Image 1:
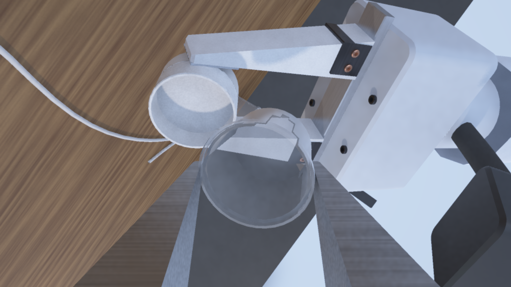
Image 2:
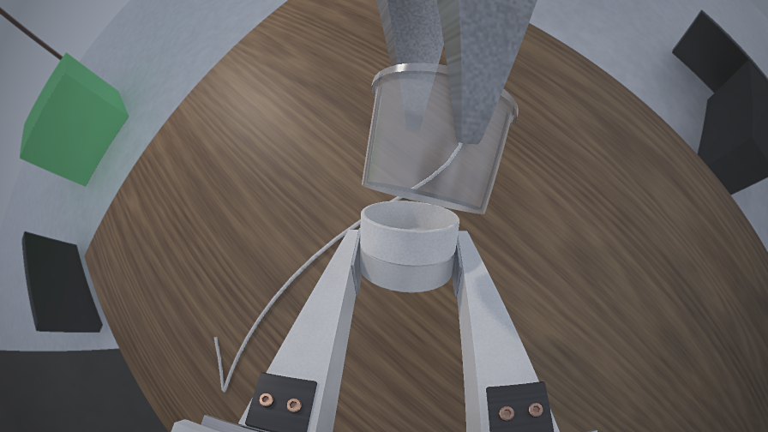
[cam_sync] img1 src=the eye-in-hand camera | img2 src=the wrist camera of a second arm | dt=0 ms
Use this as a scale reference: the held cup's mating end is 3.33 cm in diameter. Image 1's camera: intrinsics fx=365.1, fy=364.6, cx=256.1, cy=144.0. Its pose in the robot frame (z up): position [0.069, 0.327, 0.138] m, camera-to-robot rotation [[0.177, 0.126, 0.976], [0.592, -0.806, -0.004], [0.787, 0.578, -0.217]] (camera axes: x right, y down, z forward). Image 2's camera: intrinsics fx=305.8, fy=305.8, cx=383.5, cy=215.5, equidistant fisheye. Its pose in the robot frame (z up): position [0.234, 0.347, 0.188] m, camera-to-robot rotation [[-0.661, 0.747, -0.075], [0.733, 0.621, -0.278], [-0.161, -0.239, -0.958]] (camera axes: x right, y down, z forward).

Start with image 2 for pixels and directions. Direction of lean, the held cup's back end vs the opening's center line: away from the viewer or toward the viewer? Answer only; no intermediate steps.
Away

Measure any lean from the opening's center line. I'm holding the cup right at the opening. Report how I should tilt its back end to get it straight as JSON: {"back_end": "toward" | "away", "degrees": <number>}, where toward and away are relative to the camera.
{"back_end": "toward", "degrees": 17}

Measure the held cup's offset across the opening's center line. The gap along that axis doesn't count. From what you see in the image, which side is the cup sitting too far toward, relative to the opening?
The right

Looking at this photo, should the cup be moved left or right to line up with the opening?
It should be moved left.

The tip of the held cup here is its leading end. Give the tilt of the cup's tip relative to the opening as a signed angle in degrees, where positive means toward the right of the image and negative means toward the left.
-9°

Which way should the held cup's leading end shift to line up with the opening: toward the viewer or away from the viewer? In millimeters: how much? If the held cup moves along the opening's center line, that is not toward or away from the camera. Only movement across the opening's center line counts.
34 mm away
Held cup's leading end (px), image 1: (270, 146)
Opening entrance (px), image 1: (192, 113)
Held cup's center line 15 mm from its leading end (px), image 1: (263, 161)
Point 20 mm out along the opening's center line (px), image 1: (185, 139)
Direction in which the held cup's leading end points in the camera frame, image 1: [0.23, -0.37, 0.90]
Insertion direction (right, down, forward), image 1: [0.00, -0.59, 0.81]
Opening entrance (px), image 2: (410, 213)
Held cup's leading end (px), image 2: (423, 199)
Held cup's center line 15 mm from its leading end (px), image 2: (435, 145)
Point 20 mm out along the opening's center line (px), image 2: (414, 162)
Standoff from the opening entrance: 15 mm
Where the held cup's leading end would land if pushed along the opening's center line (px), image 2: (418, 250)
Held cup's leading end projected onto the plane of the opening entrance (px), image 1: (269, 127)

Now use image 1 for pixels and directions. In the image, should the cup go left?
Yes

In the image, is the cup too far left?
No

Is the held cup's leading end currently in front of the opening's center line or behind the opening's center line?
Behind

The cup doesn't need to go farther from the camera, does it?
No, it doesn't.
